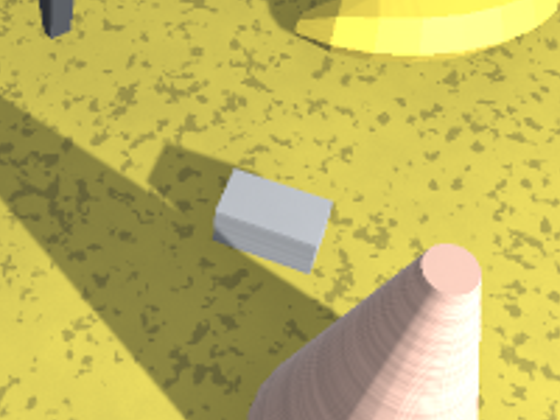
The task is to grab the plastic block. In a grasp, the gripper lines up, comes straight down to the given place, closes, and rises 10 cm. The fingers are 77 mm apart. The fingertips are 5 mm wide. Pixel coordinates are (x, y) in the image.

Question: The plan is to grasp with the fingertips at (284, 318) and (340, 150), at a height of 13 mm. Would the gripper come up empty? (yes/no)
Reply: no
